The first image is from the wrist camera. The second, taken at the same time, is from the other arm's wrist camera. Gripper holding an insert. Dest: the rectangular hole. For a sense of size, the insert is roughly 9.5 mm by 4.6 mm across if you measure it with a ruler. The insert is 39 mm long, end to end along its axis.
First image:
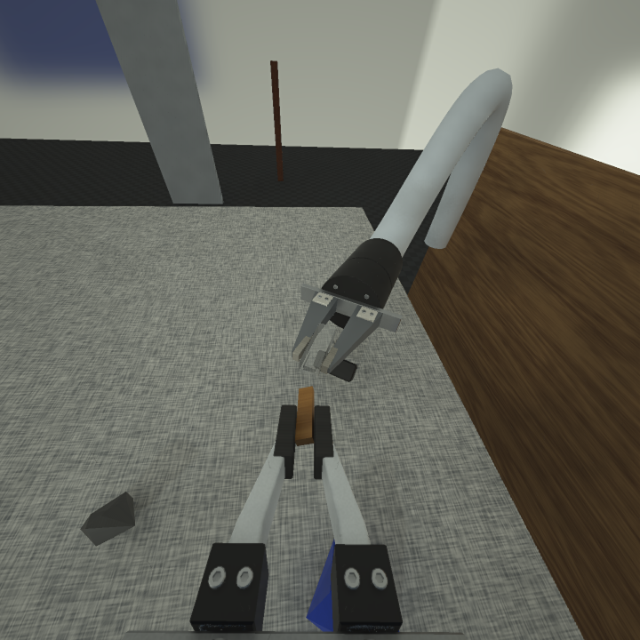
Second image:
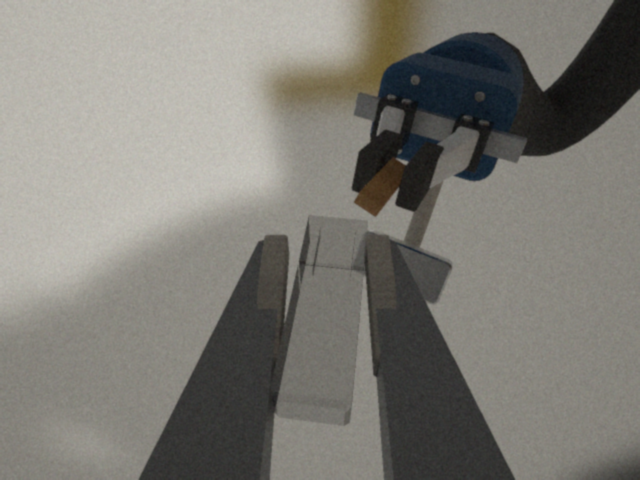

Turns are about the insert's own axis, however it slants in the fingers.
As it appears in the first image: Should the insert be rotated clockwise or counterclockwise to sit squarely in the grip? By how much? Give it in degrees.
16 degrees clockwise

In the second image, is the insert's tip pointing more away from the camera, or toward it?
toward

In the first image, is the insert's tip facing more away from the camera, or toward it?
away
